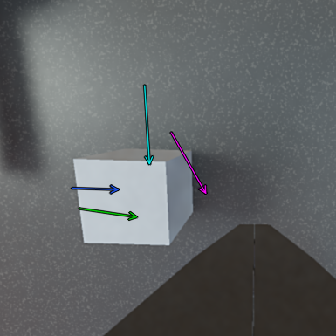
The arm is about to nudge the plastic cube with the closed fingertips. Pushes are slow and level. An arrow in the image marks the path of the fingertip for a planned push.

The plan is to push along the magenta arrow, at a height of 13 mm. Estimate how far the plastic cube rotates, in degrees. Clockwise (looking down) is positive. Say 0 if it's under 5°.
45
